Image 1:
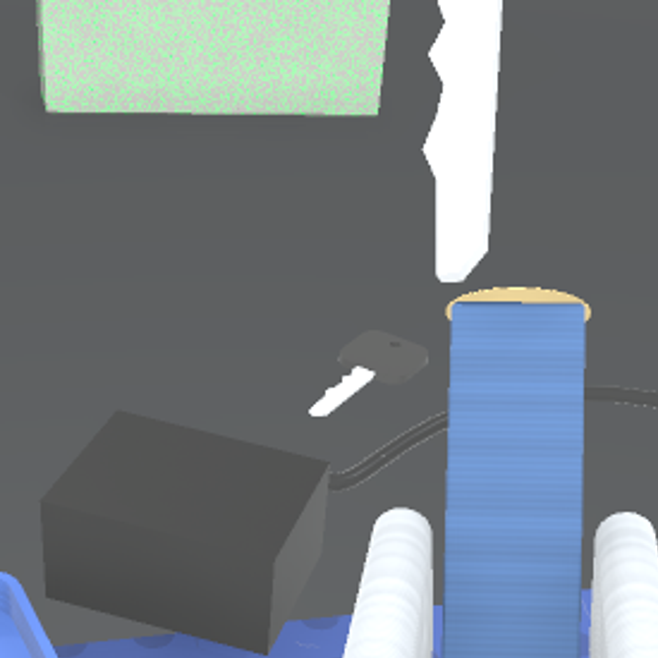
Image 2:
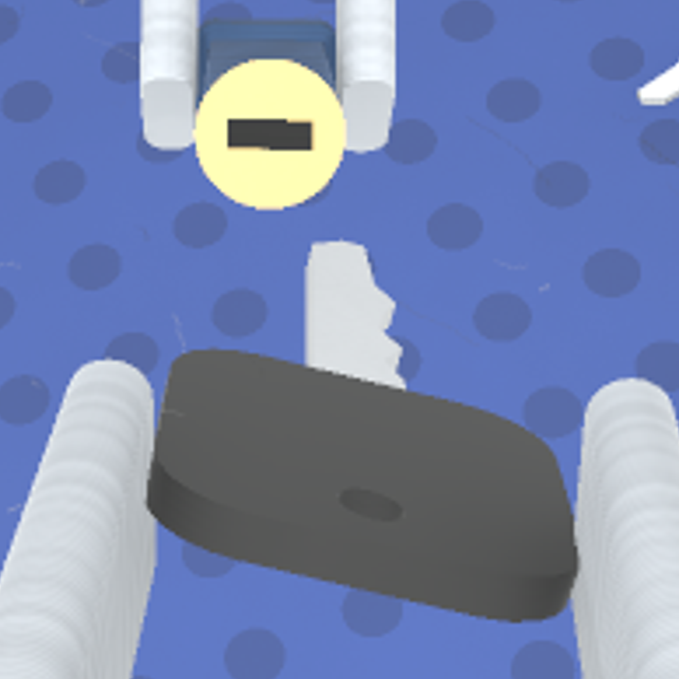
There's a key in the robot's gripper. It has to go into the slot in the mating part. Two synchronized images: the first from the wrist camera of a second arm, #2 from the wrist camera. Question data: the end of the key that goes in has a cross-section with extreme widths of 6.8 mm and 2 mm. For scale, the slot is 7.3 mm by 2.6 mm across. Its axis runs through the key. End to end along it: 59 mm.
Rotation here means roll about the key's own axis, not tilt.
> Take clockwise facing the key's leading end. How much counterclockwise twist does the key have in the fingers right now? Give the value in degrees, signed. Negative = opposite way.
13
